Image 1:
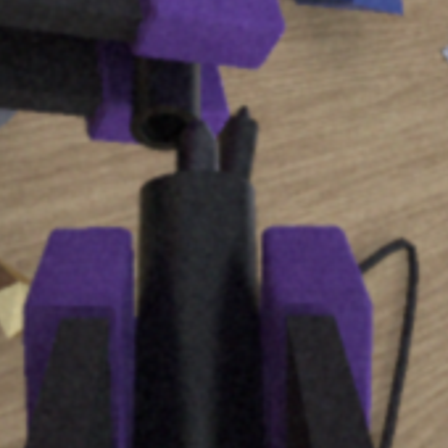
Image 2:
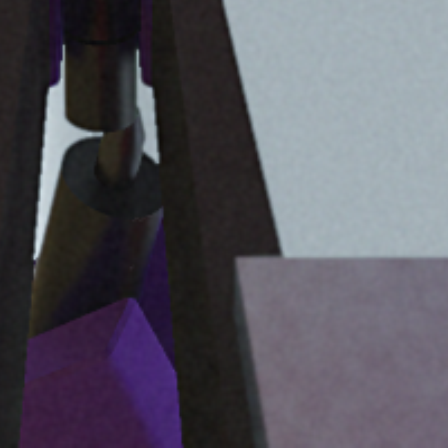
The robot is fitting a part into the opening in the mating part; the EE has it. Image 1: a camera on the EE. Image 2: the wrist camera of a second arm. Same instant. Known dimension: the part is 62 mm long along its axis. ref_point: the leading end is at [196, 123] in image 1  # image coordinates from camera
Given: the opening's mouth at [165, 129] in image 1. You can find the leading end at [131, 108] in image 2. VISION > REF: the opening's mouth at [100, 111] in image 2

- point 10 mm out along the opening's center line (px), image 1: [164, 205]
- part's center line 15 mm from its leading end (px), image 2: [99, 233]
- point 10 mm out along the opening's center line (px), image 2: [100, 204]
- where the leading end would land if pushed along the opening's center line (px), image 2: [131, 98]
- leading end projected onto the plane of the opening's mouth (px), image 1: [196, 115]

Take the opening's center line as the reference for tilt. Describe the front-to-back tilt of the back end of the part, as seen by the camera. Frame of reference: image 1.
Leaning away from the camera

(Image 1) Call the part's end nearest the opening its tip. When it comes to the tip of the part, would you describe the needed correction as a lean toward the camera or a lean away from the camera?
Away

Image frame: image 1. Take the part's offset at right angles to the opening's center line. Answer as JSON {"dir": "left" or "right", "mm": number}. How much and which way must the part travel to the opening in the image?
{"dir": "left", "mm": 3}

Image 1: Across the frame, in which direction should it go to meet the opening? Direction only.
left

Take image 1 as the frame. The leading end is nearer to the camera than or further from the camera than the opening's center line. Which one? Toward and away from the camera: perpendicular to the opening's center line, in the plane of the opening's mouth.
nearer

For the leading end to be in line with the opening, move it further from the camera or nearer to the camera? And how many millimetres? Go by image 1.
2 mm further
